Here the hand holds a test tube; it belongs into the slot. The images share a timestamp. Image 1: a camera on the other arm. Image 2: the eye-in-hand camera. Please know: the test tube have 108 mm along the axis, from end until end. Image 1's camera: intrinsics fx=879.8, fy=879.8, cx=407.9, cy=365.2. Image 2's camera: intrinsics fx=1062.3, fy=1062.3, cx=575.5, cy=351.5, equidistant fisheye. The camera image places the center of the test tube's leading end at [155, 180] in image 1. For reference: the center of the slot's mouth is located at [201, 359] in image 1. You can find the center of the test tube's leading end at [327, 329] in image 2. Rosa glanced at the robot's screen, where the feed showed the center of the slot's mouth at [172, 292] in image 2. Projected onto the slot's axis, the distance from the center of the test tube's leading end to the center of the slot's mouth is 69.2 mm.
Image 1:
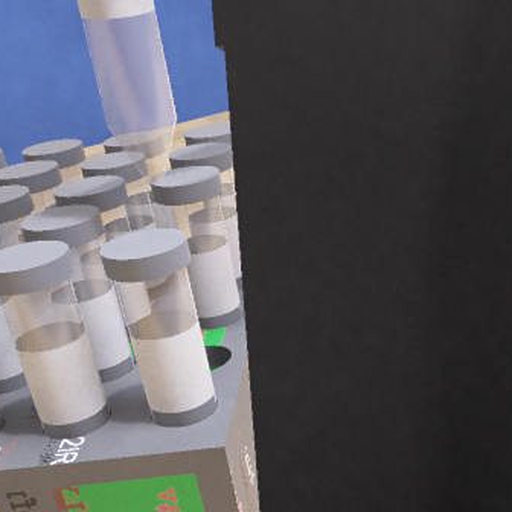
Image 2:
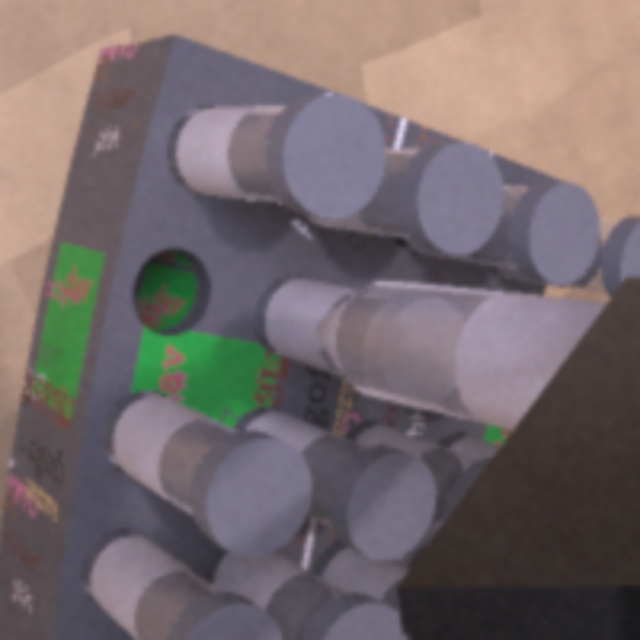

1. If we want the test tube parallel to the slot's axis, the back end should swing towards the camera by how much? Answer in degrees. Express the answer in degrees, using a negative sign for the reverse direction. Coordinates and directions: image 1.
-4
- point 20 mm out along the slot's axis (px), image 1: [190, 310]
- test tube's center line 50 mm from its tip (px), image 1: [120, 23]
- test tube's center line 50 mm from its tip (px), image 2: [492, 357]
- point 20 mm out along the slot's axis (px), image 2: [208, 302]
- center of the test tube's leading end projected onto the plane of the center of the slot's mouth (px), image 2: [177, 288]
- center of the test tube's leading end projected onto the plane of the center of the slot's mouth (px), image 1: [197, 361]

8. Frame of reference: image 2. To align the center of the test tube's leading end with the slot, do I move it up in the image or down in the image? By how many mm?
down, 1.4 mm

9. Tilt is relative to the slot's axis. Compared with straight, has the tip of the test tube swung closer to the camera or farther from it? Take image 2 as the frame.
farther
